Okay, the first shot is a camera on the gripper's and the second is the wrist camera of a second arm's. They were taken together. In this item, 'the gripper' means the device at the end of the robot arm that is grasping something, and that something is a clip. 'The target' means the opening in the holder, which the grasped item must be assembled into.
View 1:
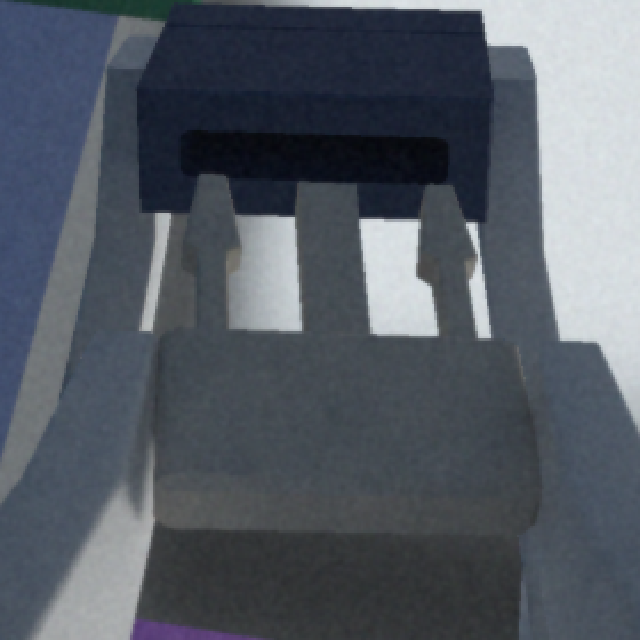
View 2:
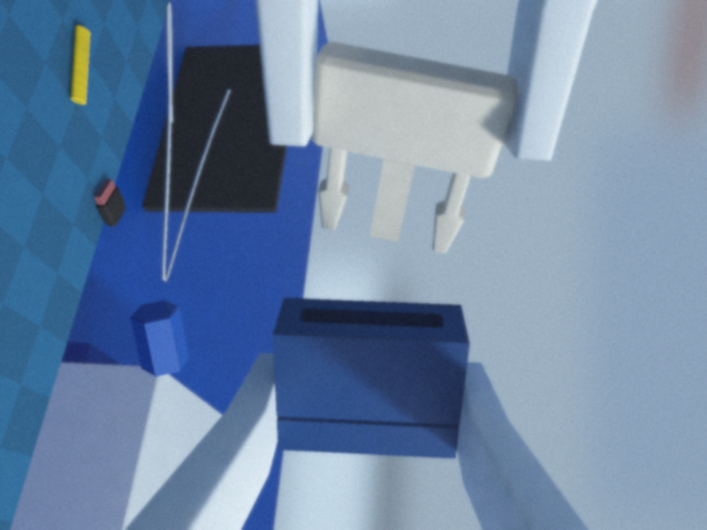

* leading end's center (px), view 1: [324, 194]
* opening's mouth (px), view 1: [313, 157]
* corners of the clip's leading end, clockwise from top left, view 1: [198, 173], [453, 185], [446, 214], [195, 203]
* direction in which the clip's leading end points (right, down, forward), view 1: [-0.06, -0.65, 0.76]
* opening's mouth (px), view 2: [371, 317]
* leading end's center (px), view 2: [384, 233]
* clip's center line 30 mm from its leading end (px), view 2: [411, 105]
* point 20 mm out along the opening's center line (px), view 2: [374, 230]
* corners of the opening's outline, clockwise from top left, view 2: [302, 307], [442, 313], [444, 328], [298, 321]
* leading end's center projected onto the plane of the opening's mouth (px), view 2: [381, 308]
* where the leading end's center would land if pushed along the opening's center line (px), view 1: [332, 126]
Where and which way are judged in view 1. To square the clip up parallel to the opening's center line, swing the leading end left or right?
right
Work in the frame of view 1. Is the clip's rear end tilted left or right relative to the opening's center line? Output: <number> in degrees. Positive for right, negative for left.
+8
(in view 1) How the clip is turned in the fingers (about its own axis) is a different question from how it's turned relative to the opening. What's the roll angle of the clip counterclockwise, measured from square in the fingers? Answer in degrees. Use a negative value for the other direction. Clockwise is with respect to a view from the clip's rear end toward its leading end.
-7
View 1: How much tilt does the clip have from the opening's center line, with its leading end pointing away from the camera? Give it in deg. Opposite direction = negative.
-19
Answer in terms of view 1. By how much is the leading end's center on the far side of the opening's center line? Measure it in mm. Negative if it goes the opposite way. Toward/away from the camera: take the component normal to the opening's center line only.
-4.0
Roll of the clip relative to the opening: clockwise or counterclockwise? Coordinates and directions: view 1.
clockwise
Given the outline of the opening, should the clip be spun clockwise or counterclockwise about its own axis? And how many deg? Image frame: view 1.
counterclockwise, 6°
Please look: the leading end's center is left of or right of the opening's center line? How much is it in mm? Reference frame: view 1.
right, 1.6 mm
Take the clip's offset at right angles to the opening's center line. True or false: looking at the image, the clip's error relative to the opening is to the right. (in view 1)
True
